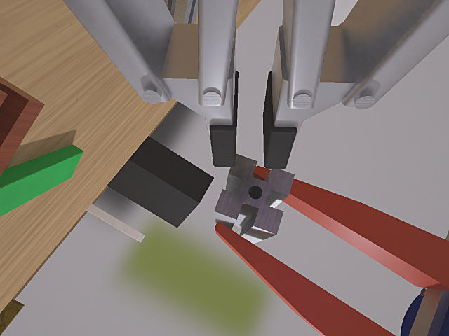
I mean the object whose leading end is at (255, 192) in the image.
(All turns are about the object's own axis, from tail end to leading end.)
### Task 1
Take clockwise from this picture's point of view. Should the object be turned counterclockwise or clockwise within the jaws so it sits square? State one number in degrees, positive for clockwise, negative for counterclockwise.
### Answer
13
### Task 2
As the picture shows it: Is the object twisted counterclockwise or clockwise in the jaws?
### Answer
counterclockwise
